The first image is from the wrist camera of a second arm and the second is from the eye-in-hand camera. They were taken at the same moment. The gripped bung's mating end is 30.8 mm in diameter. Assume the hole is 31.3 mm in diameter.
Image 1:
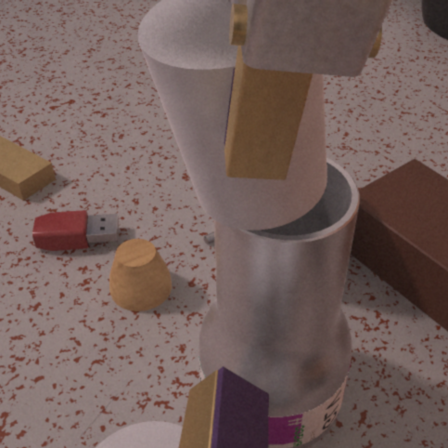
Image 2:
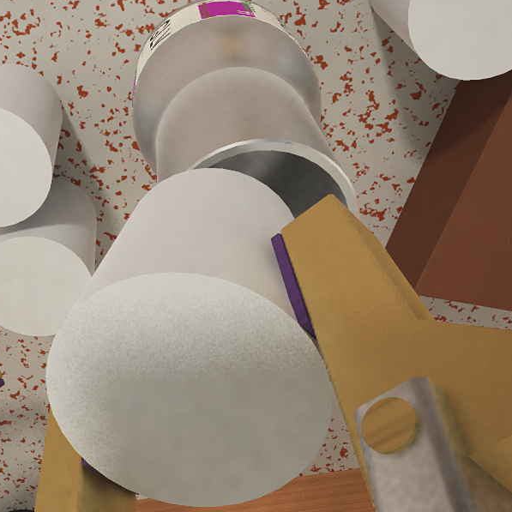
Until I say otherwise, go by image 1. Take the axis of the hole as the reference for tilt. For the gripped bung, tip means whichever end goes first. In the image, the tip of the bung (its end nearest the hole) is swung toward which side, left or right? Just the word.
right

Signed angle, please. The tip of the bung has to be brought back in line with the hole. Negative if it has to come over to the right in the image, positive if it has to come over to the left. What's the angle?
10°

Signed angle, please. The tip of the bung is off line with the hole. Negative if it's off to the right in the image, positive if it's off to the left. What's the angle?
-10°

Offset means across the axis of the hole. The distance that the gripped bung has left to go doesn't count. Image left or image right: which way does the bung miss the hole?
Image left

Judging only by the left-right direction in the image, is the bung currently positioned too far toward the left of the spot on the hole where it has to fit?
Yes

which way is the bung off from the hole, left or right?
left

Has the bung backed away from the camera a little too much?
No

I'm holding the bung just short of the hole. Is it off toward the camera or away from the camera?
It's off toward the camera.

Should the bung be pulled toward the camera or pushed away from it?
pushed

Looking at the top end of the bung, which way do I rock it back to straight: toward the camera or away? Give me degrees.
Away from the camera, 4°

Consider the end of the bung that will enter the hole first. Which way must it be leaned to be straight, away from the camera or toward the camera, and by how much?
Toward the camera, 4°
